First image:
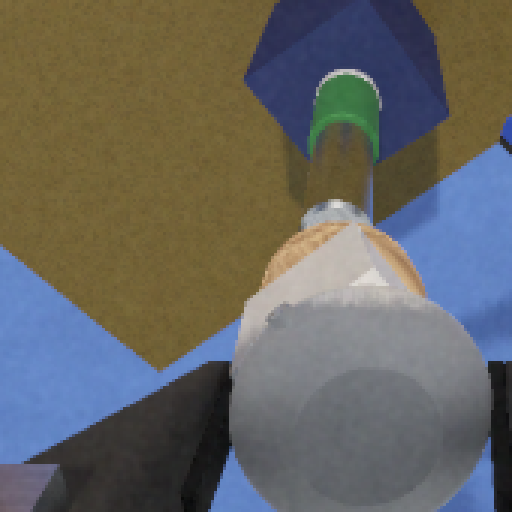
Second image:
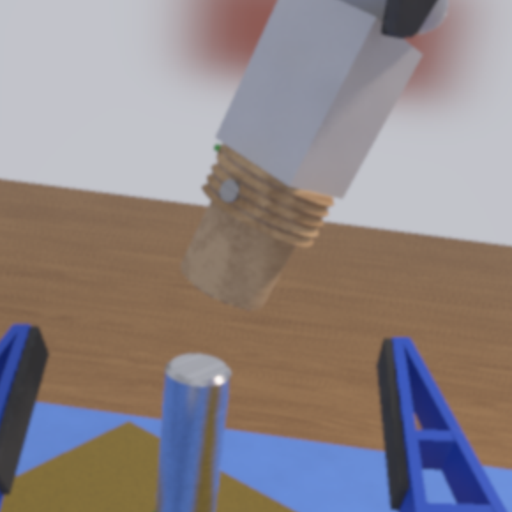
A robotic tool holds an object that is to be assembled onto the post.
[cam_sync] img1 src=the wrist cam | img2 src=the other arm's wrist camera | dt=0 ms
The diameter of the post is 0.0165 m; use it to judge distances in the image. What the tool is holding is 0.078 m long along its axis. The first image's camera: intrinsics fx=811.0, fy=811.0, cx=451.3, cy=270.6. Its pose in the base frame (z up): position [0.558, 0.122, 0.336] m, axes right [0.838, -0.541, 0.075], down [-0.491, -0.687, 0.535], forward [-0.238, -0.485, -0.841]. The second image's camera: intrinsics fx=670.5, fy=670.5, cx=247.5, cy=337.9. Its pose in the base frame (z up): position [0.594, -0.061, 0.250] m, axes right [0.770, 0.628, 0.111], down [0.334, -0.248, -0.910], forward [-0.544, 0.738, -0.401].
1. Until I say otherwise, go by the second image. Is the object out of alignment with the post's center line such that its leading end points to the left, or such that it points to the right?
left
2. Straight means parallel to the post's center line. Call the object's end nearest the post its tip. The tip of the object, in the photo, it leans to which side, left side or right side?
left
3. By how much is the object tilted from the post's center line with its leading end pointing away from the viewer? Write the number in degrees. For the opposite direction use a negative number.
1
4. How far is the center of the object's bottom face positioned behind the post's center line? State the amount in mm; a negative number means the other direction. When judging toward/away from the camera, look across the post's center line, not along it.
0
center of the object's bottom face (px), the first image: (336, 274)
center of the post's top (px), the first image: (336, 235)
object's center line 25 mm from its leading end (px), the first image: (343, 307)
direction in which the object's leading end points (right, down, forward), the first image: [-0.18, -0.23, 0.96]
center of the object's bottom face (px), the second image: (222, 285)
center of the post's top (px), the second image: (198, 366)
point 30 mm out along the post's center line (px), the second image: (209, 250)
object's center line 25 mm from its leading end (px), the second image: (270, 189)
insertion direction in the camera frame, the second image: [-0.11, 0.91, 0.40]
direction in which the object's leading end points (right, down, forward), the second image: [-0.44, 0.82, 0.37]
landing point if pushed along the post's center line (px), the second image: (213, 367)
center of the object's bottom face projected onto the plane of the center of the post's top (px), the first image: (340, 221)
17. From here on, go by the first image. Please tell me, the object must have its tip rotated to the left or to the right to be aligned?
To the right.
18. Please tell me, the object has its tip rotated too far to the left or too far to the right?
Too far to the left.
